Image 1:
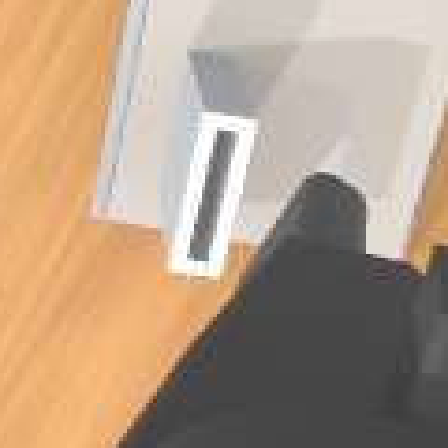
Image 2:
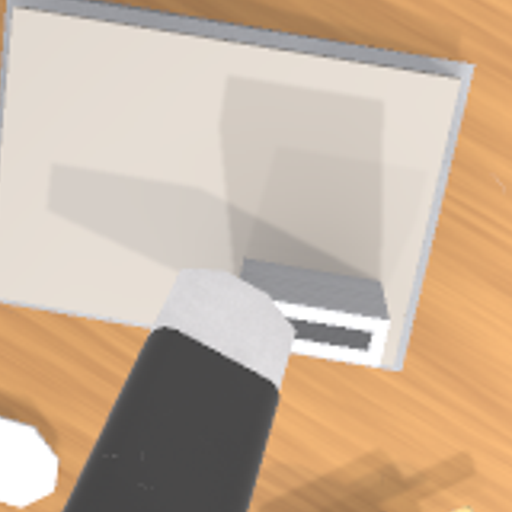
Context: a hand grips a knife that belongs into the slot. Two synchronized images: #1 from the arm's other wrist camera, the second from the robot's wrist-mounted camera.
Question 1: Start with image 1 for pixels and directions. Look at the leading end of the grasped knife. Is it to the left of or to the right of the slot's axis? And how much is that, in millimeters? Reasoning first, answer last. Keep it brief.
Leading end at (313, 182), slot at (212, 197)
Gap along the axis ≈ 20.2 mm
Pushed straight in, it lands at (295, 136)
Its miss has a component of 97.2 px right
Scale that way ≈ 5.83 px/mm
Offset = 97.2 / 5.83 = 16.7 mm
Final answer: Right, 16.7 mm
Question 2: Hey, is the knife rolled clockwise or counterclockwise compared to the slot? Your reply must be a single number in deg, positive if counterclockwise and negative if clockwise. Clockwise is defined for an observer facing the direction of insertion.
-19
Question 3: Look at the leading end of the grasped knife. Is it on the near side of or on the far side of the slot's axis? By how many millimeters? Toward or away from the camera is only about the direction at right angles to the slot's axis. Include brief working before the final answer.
Image 1: leading end at (313, 182), slot at (212, 197)
Image 2: leading end at (244, 283), slot at (307, 330)
Let g be the gap along the axis, d the offset away from image 1's camera, and s the offset to the right in image 1
s ≈ 16.7 mm
In image 1 it looks 1.1 mm out along the axis: 0.4 g + 0.91 d - 0.08 s = 1.1
In image 2 it looks -11.1 mm across the axis (right is positive): 0.95 d - 0.31 s = -11.1
Solving: g = 20.3 mm, d = -6.2 mm
Final answer: Near side, 6.2 mm
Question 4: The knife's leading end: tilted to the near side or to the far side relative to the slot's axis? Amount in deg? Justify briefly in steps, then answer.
Leading end at (313, 182)
20 mm back along its center line: (306, 218)
If it were straight, that would be at (333, 234)
The difference has a component of 21.3 px to the near side
At about 6.18 px/mm, that's 21.3 / 6.18 = 3.4 mm
Its back end leans asin(3.4 / 20) = 10° that way, so its leading end points to the far side
Final answer: Far side, 10°
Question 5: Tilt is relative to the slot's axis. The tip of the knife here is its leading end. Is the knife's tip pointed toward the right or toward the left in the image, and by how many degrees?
Toward the right, 9°
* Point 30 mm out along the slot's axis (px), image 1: (229, 273)
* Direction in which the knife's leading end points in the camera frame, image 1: [0.03, -0.38, 0.92]
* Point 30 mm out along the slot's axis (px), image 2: (307, 376)
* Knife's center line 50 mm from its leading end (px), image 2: (189, 429)
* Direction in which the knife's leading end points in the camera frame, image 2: [0.22, -0.59, 0.78]
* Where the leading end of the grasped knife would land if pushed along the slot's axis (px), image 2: (249, 259)
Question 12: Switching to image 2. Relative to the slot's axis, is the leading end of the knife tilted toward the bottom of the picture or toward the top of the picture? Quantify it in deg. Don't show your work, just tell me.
Up, 12°
